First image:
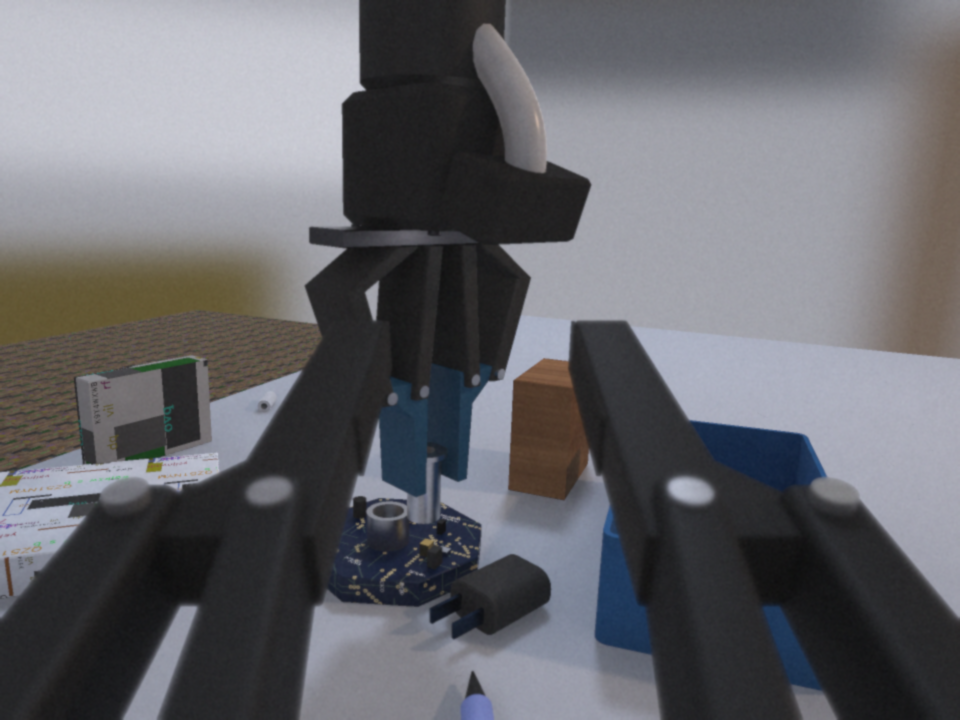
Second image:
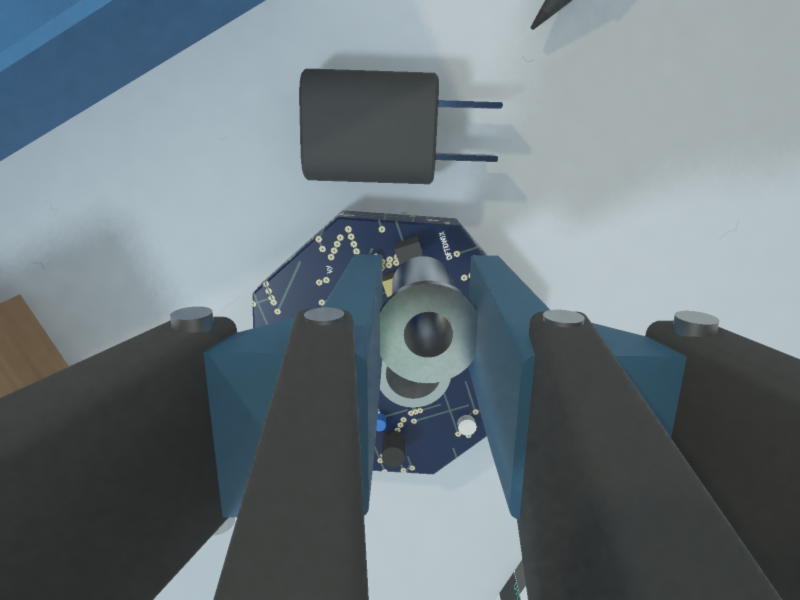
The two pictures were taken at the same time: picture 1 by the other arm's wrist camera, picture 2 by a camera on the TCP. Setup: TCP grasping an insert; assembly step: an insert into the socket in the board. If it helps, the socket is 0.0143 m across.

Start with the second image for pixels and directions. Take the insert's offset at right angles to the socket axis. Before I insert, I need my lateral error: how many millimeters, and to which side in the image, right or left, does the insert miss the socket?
3.7 mm, right
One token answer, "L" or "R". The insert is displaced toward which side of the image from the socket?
R
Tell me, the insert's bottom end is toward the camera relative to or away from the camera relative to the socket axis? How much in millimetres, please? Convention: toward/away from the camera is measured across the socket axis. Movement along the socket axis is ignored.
Toward, 25.6 mm
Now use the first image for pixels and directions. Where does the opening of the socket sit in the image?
(388, 510)
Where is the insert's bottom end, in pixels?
(423, 516)
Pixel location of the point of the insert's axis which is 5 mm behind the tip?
(423, 505)
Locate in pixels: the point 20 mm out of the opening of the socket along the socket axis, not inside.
(388, 469)
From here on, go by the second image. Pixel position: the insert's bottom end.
(422, 286)
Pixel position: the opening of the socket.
(413, 374)
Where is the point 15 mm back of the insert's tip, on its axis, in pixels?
(425, 307)
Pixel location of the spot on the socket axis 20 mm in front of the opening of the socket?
(415, 414)
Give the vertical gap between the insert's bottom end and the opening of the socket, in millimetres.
7.5 mm
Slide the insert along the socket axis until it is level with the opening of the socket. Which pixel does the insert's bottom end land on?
(421, 277)
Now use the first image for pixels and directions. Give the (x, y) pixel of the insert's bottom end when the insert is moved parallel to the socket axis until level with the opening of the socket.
(423, 532)
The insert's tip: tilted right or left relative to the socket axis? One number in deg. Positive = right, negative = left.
0
